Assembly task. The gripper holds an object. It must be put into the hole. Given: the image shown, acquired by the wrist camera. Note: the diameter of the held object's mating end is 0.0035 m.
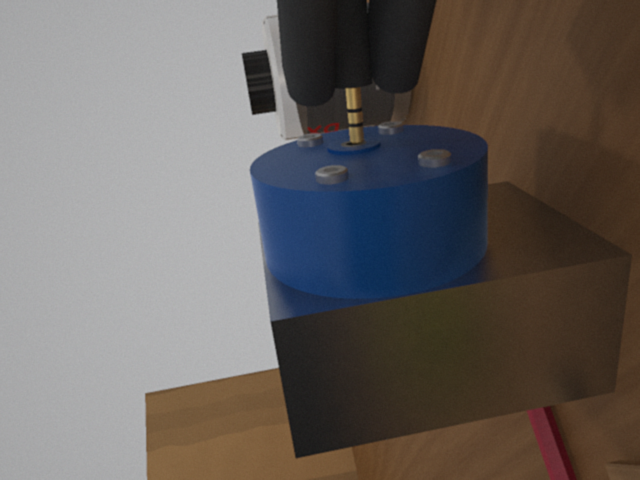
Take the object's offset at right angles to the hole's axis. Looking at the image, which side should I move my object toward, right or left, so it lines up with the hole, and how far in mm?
Left, 1.0 mm
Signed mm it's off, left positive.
-1.0 mm
